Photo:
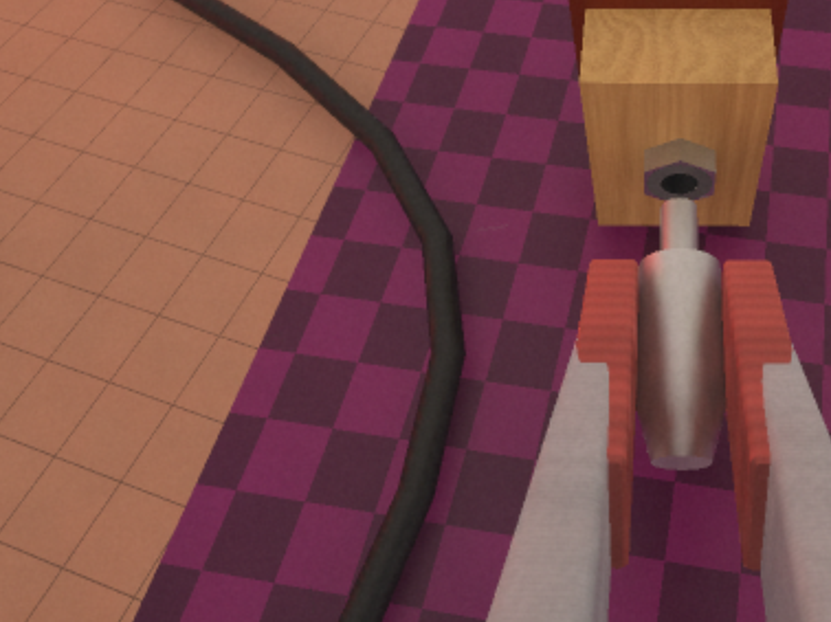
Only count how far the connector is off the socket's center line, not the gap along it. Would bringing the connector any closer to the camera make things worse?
Yes
